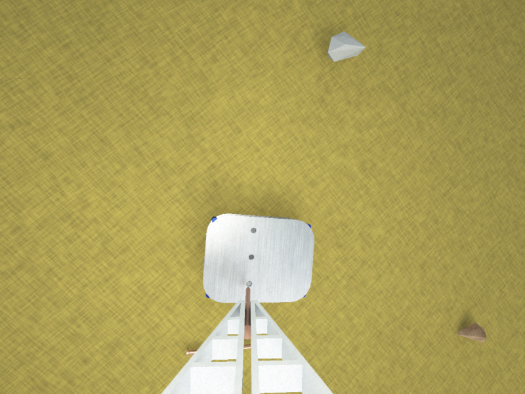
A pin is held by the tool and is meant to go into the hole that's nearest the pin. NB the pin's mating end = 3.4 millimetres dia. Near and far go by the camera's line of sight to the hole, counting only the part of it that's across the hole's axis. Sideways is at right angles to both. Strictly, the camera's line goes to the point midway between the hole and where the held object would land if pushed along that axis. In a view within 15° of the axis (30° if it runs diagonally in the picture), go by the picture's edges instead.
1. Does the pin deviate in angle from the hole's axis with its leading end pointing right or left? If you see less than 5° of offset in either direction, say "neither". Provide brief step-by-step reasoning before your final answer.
Leading end at (248, 286)
50 mm back along its center line: (247, 320)
If it were straight, that would be at (262, 316)
The difference has a component of 15.3 px left
At about 1.76 px/mm, that's 15.3 / 1.76 = 8.7 mm
Its rear end leans asin(8.7 / 50) = 10° that way, so its leading end points right
So: Right
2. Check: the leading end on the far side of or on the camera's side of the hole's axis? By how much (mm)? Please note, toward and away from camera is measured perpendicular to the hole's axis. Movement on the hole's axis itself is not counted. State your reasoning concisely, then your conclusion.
Leading end at (248, 286), hole at (249, 284)
Gap along the axis ≈ 2.8 mm
Pushed straight in, it lands at (247, 285)
Its miss has a component of 0.5 px away from the camera
Scale that way ≈ 1.22 px/mm
Offset = 0.5 / 1.22 = 0.4 mm
So: Far side, 0.4 mm
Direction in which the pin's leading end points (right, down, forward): [-0.05, -0.04, 1.00]
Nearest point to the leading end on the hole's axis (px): (249, 285)
